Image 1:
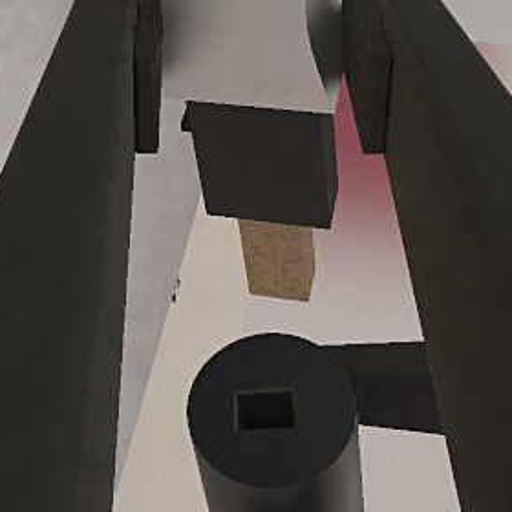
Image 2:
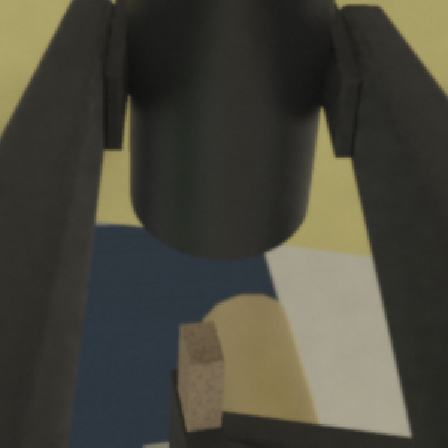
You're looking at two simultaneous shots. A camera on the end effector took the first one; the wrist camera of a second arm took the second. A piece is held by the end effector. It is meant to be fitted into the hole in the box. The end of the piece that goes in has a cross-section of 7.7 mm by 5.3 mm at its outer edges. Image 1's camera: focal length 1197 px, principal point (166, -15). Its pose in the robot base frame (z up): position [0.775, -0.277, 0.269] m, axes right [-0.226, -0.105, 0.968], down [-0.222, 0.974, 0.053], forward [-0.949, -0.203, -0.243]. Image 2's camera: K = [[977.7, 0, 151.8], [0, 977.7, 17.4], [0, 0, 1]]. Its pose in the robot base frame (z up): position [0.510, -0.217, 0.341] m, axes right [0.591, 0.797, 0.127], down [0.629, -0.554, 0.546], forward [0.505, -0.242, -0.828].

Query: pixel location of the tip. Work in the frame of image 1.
(283, 282)
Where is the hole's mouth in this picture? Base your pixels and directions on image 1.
(264, 409)
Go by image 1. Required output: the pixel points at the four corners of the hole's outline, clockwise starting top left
(236, 393), (291, 389), (294, 425), (237, 428)
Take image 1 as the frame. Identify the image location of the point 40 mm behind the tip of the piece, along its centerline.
(254, 57)
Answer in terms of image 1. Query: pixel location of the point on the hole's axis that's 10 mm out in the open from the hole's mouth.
(258, 369)
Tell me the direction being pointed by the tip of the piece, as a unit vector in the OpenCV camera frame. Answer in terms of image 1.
[0.14, 0.76, 0.64]
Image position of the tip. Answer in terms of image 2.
(202, 342)
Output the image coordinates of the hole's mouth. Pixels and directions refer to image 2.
(221, 187)
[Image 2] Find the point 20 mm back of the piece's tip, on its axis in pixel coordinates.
(198, 422)
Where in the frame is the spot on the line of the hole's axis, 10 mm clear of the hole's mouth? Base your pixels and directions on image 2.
(218, 238)
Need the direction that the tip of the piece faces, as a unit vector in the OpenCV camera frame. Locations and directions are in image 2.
[0.00, -0.82, -0.57]
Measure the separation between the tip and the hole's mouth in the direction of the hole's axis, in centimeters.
2.72 cm
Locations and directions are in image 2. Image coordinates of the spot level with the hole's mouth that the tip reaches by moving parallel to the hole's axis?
(208, 212)
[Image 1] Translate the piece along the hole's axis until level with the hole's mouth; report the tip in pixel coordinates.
(298, 396)
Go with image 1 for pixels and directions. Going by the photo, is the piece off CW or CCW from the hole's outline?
It's off 14° CW.
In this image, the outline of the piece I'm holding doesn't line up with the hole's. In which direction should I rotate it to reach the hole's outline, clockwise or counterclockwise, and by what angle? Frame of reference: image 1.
Counterclockwise, 14°.
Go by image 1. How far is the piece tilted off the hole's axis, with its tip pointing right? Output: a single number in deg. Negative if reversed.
0
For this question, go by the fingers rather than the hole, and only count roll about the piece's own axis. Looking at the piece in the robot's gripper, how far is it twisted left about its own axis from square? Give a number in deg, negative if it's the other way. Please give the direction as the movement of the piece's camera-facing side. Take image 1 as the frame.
14
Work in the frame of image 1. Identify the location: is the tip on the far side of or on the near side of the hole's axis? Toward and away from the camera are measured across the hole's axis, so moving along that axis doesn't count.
far side
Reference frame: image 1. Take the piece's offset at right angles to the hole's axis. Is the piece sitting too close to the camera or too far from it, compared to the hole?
Too far
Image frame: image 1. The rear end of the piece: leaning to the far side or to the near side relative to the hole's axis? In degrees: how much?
0°
